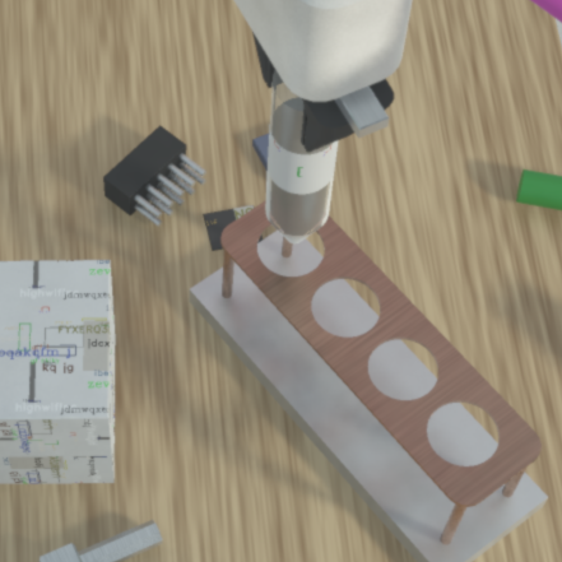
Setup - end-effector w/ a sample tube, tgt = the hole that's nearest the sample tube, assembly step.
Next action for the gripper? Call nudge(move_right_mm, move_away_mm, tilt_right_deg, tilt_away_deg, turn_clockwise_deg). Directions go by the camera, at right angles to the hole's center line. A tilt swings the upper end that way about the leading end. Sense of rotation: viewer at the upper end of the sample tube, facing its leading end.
nudge(-1.0, -0.7, 1, 1, 0)
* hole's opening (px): (290, 247)
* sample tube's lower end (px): (294, 237)
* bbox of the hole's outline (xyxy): [257, 218, 324, 276]
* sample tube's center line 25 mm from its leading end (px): (297, 207)
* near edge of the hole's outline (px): (286, 276)
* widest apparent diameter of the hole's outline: 67 px
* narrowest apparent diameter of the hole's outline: 58 px
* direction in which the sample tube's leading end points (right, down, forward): [0.05, 0.46, 0.89]
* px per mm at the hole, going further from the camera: 2.0
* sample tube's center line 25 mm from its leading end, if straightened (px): (298, 206)
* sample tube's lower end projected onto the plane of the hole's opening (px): (293, 246)
